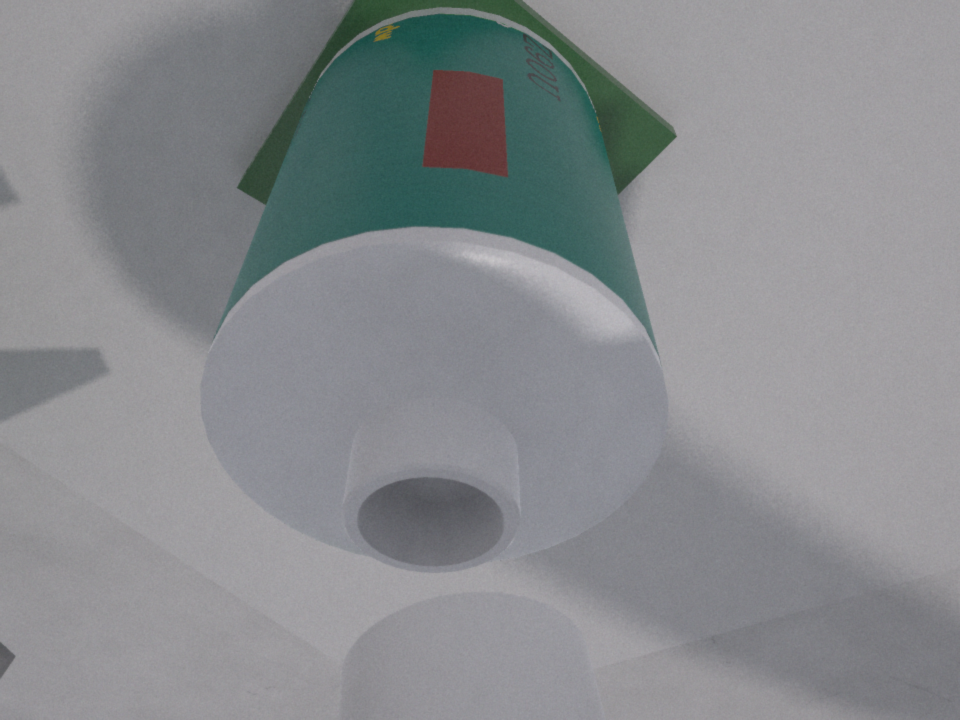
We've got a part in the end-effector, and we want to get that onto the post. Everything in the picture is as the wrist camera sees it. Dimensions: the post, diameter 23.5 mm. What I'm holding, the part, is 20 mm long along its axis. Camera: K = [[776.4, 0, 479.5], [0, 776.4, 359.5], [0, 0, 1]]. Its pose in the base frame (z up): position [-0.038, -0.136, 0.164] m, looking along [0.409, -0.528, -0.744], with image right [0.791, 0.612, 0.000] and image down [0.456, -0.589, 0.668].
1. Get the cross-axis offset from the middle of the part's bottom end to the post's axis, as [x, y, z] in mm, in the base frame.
[-3.8, -3.0, 0.0]
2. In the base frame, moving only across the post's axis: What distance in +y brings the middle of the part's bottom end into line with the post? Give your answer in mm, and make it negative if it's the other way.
-3
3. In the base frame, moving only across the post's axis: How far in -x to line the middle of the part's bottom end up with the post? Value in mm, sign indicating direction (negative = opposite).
4
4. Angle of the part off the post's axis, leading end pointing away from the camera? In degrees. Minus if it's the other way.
8
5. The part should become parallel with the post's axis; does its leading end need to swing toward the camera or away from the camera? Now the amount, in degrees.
Toward, 8°
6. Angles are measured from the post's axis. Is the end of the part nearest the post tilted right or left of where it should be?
left
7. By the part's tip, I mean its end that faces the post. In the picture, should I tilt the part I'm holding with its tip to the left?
No
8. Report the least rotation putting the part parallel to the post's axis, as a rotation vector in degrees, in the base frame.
[10, 0, 0]
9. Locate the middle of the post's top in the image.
(431, 524)
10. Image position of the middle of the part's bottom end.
(465, 671)
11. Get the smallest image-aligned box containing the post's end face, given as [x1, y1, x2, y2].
[344, 468, 517, 572]
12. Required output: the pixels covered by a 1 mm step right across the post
7.7
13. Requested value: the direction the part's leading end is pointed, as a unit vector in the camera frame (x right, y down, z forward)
[-0.11, -0.56, 0.82]
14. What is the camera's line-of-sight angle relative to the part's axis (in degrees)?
56°
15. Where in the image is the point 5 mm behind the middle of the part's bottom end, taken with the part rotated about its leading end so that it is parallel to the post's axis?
(465, 716)
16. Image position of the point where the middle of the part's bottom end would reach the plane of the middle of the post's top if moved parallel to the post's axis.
(468, 524)
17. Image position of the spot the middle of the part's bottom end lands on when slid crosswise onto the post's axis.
(422, 671)
